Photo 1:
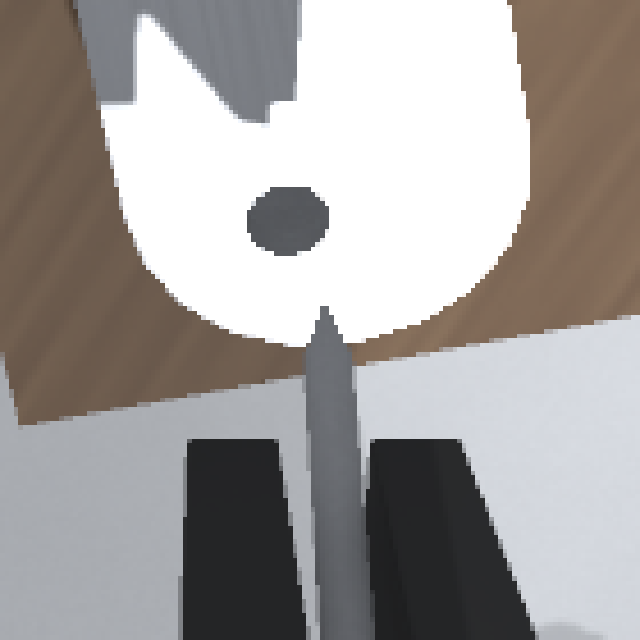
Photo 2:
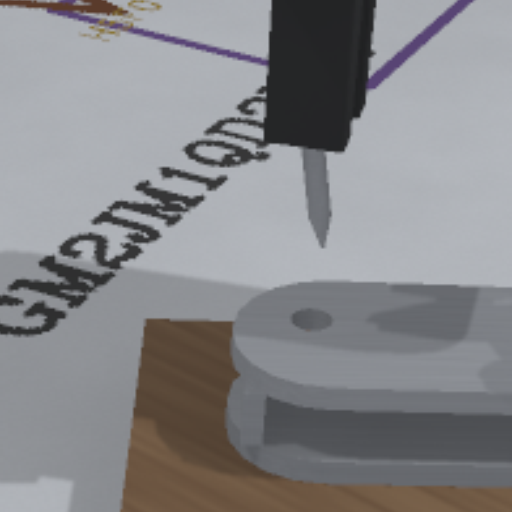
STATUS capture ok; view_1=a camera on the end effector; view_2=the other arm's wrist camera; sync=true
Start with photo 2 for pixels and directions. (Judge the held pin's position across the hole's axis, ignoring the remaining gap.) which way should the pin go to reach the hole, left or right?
left

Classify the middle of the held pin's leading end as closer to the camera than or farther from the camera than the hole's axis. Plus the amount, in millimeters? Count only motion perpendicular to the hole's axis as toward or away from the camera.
1 mm closer

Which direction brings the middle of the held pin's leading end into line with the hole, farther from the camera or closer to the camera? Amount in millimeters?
1 mm farther

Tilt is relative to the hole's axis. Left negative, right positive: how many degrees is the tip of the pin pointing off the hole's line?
10°

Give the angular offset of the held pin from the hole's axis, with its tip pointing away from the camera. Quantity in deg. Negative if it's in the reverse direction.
-5

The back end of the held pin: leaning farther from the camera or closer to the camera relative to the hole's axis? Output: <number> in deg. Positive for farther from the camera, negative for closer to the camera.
5
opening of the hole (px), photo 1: (288, 220)
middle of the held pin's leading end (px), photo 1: (324, 307)
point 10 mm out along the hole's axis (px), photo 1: (303, 301)
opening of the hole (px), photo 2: (311, 319)
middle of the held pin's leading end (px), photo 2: (323, 247)
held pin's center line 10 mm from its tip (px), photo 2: (316, 180)
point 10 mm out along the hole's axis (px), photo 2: (317, 256)
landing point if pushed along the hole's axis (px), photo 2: (316, 324)
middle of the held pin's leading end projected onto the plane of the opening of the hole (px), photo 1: (304, 210)
